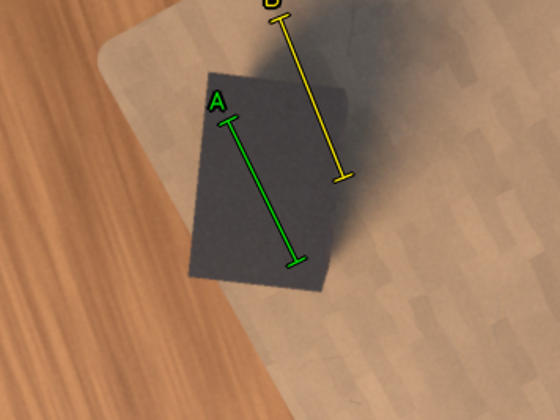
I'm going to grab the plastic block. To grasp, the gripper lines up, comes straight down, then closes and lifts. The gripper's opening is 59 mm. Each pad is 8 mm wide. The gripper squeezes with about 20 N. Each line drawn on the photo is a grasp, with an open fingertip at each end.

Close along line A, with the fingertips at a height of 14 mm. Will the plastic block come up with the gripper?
No.
